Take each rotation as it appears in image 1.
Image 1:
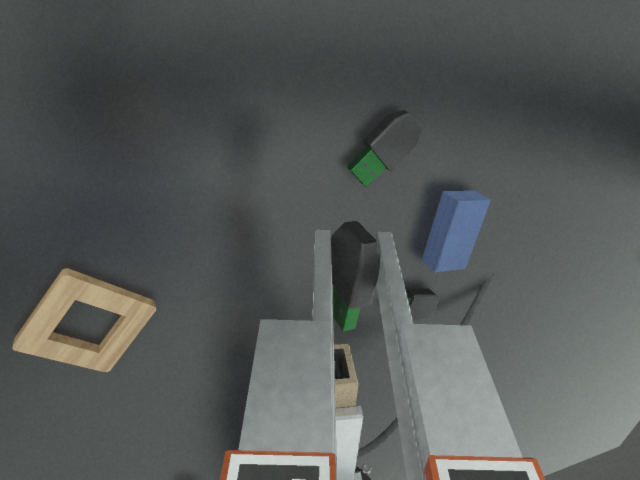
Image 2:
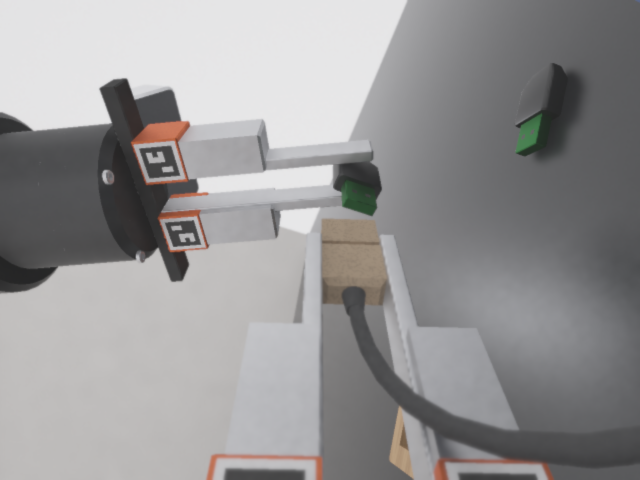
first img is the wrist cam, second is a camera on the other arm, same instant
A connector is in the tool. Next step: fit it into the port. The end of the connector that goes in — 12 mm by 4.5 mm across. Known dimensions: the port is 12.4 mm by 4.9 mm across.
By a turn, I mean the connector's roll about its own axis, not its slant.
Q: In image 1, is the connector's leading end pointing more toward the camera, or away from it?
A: Away
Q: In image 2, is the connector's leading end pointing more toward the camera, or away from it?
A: Toward
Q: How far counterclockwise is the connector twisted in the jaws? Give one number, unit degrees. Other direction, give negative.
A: 27
